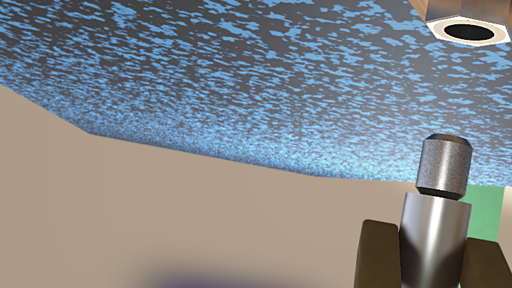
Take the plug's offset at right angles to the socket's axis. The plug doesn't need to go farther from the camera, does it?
Yes, it does.
